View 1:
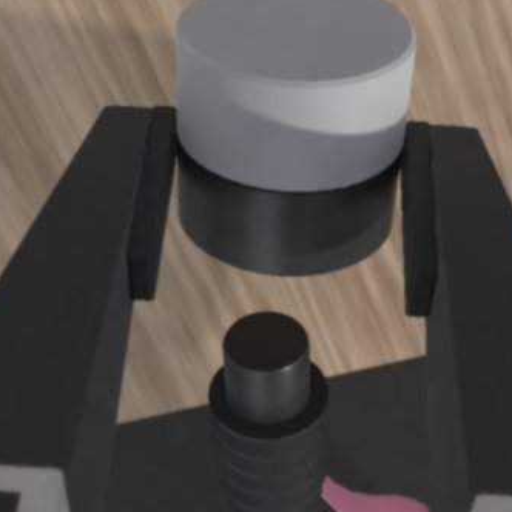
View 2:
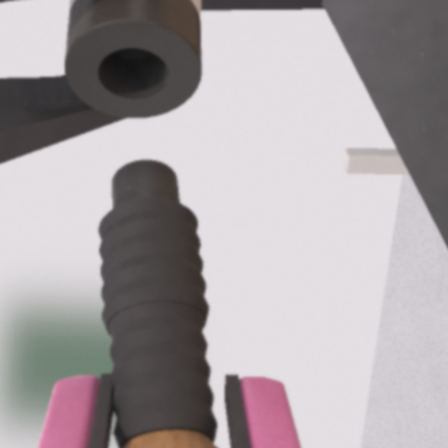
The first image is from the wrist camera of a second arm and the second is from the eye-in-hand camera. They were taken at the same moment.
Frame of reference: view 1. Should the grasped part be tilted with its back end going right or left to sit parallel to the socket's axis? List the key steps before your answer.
Tip at [265, 340]
30 mm back along its center line: [273, 482]
If it were straight, that would be at [257, 495]
The difference has a component of 14.7 px right
At about 6.86 px/mm, that's 14.7 / 6.86 = 2.1 mm
Its back end leans asin(2.1 / 30) = 4° that way, so its tip points left
Answer: left

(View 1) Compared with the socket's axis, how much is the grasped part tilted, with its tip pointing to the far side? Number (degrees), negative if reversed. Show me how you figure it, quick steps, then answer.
Tip at [265, 340]
30 mm back along its center line: [273, 482]
If it were straight, that would be at [257, 495]
The difference has a component of 13.5 px to the far side
At about 5.21 px/mm, that's 13.5 / 5.21 = 2.6 mm
Its back end leans asin(2.6 / 30) = 5° that way, so its tip points to the near side
Answer: -5

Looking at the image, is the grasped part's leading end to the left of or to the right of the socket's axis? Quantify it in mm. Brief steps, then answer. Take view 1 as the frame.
Tip at [265, 340], socket at [285, 212]
Gap along the axis ≈ 22.1 mm
Pushed straight in, it lands at [273, 200]
Its miss has a component of 13.1 px left
Scale that way ≈ 8.52 px/mm
Offset = 13.1 / 8.52 = 1.5 mm
Answer: 1.5 mm left

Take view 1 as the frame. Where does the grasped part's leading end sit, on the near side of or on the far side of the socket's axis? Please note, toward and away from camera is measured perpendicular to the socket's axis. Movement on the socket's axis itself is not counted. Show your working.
View 1: tip at [265, 340], socket at [285, 212]
View 2: tip at [144, 180], socket at [133, 74]
Let g be the gap along the axis, d the offset away from view 1's camera, and s the offset to the right in view 1
s ≈ -1.5 mm
In view 1 it looks 16.7 mm out along the axis: 0.82 g - 0.57 d = 16.7
In view 2 it looks 2.4 mm across the axis (right is positive): 1.0 d - 0.06 s = 2.4
Solving: g = 22.0 mm, d = 2.3 mm
Answer: far side
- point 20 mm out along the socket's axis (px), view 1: [277, 341]
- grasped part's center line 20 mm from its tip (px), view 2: [153, 281]
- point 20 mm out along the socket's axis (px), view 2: [130, 164]
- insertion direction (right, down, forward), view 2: [0.00, -0.89, 0.45]
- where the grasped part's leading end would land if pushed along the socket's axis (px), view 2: [146, 80]

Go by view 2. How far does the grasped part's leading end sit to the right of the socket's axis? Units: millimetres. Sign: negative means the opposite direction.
+2.4

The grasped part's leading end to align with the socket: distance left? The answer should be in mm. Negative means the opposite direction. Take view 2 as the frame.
+2.4

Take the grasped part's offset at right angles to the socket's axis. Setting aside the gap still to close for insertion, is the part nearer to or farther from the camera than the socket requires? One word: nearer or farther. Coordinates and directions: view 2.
farther
